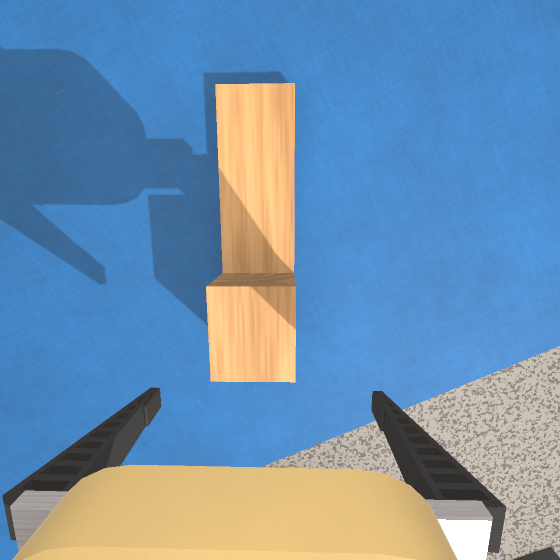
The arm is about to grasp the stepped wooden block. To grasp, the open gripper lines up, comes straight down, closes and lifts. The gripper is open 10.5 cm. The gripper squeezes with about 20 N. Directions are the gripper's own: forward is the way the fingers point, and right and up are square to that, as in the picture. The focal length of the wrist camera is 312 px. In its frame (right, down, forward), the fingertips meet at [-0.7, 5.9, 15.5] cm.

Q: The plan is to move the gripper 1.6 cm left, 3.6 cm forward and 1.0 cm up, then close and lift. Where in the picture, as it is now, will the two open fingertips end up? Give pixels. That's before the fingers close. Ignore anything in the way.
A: [157, 348] and [330, 350]

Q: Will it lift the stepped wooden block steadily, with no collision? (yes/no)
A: yes

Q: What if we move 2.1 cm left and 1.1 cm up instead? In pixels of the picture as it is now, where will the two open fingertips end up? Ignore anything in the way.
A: [118, 375] and [330, 379]

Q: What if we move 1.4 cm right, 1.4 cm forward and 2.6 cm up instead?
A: [195, 338] and [395, 340]
